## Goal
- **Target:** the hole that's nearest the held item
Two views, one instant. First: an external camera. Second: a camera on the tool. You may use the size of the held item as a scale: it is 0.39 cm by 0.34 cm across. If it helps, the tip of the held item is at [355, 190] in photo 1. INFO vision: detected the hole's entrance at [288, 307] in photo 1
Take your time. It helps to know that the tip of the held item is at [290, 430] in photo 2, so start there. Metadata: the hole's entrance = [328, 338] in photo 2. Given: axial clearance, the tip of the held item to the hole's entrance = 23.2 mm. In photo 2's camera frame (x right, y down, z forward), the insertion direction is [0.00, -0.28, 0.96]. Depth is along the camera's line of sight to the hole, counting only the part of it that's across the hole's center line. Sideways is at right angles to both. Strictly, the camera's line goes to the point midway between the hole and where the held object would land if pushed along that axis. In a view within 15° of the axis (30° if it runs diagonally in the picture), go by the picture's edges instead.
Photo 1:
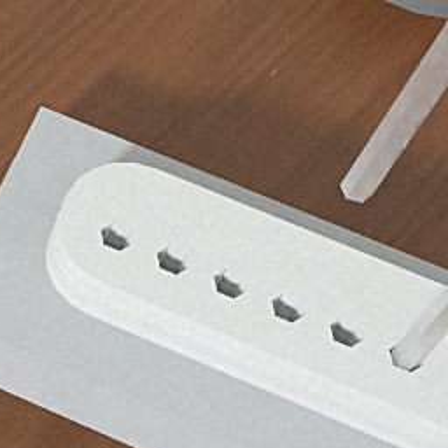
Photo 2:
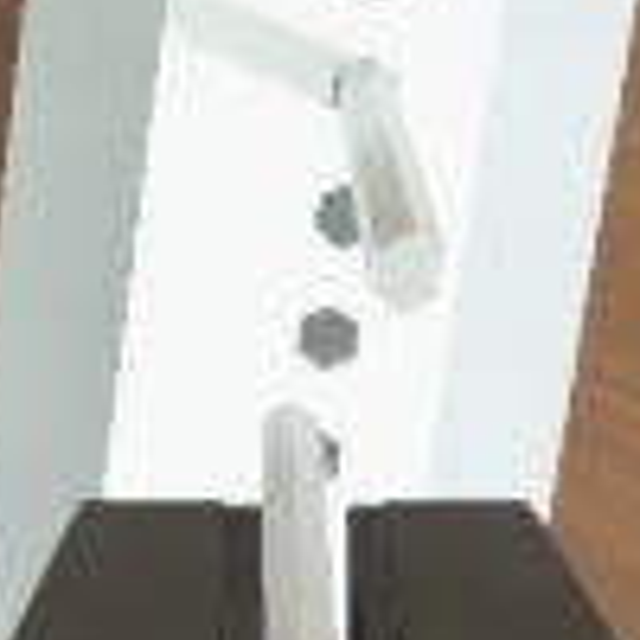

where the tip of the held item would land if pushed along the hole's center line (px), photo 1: [288, 290]
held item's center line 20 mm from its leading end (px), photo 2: [294, 522]
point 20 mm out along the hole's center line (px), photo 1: [345, 224]
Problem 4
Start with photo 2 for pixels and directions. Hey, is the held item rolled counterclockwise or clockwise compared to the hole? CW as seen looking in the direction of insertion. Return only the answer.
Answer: counterclockwise
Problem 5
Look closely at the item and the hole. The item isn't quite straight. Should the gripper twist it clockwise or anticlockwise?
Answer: clockwise
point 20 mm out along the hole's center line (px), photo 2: [335, 410]
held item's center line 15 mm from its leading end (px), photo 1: [407, 113]
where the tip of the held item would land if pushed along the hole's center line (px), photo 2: [286, 345]
